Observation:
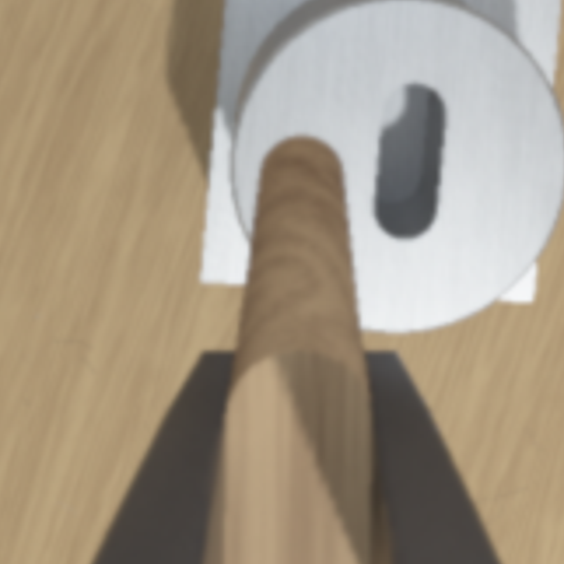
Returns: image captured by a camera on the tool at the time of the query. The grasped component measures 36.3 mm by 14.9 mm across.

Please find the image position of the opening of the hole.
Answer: (409, 161)
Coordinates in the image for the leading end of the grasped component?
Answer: (301, 236)
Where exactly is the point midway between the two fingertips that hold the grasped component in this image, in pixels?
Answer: (299, 395)
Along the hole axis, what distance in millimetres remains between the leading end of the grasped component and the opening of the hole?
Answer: Unclear from this far: roughly 36 to 61 mm. A closer look would help.
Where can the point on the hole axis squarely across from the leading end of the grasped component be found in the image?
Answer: (452, 249)
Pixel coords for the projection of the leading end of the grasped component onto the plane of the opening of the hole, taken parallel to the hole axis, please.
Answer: (293, 151)
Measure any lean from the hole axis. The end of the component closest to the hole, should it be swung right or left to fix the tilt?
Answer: It should be swung left.
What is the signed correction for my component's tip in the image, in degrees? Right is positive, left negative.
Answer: -3°
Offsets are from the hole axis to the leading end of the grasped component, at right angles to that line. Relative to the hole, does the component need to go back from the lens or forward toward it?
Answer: Back from the lens, 10.2 mm.
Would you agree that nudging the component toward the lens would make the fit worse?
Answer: Yes
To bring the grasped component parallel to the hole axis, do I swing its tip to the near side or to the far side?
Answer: far side
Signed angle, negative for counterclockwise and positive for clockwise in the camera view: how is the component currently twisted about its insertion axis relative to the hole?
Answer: -4°
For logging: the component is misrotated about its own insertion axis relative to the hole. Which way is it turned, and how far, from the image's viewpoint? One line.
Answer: counterclockwise 4 degrees
